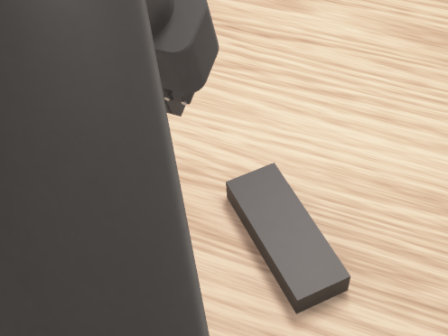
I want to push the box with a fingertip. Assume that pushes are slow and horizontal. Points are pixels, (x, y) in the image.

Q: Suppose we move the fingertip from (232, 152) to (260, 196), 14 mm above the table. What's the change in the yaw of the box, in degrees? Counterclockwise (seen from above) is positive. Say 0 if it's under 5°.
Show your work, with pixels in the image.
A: In the image, it goes mostly down.
The center of mass is at (284, 234).
The push's line passes through the center of mass.
Pushing down, through the center of mass, slides it with almost no turn.
Answer: 0
